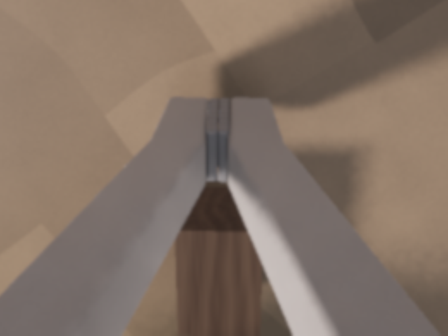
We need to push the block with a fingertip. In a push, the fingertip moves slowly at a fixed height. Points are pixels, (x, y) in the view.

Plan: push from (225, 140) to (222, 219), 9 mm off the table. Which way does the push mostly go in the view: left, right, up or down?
down

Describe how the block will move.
It slides along with almost no turn.
